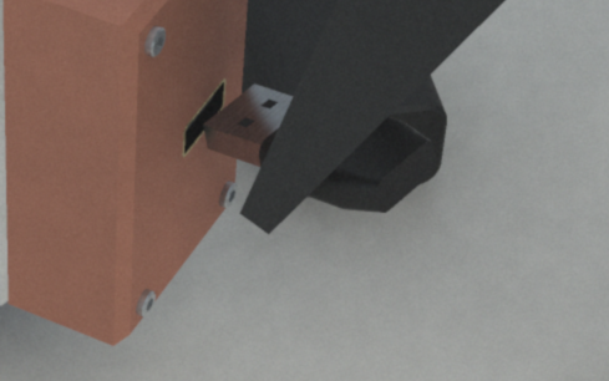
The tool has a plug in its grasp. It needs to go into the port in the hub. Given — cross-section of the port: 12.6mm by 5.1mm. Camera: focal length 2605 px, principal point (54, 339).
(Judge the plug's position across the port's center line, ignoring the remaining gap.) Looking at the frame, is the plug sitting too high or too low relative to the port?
Too high

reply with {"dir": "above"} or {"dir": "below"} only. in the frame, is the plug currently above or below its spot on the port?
{"dir": "above"}

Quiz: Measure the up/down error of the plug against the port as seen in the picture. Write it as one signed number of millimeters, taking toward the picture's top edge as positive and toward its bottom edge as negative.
+1.5 mm

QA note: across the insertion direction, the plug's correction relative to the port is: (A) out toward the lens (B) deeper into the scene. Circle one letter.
A

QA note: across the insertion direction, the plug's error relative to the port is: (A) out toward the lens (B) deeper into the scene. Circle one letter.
B

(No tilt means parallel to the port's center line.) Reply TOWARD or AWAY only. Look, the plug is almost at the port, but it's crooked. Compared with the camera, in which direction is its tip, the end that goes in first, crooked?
AWAY
